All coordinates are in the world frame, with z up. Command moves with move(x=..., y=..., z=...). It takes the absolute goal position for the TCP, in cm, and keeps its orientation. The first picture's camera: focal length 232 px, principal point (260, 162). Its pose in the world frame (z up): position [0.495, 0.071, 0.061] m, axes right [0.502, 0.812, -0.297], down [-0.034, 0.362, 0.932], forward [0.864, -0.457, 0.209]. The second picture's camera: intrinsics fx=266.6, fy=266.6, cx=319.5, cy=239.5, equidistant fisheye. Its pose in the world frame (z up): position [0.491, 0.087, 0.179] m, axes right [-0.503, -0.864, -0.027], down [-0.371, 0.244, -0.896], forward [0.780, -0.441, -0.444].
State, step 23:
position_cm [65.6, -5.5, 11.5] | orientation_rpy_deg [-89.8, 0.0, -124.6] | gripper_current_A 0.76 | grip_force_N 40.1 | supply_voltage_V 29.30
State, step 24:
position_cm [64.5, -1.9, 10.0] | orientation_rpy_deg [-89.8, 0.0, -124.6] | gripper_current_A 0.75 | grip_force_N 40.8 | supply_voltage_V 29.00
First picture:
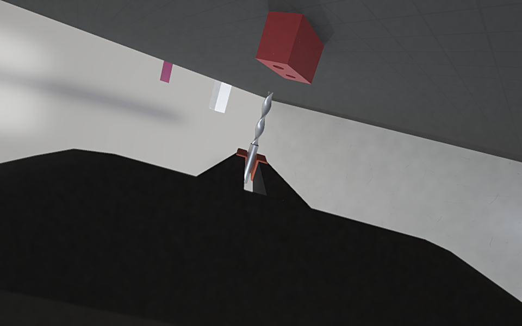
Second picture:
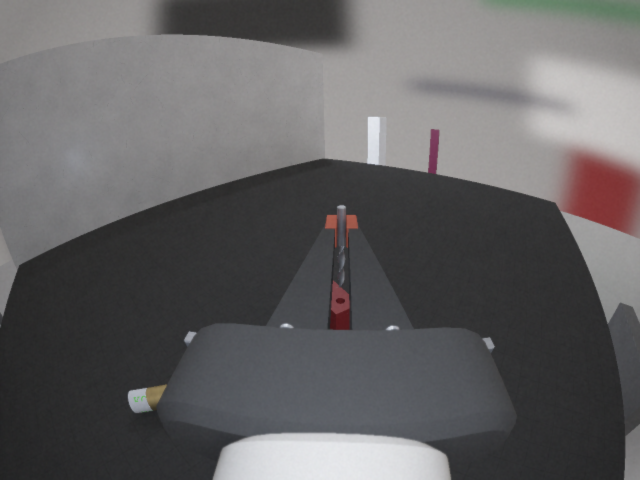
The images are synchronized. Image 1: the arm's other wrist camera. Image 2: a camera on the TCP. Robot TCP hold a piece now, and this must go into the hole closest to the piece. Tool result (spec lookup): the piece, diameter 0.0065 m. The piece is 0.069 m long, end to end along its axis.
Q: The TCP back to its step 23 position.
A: move(x=65.6, y=-5.5, z=11.5)
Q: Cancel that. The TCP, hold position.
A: move(x=64.5, y=-1.9, z=10.0)
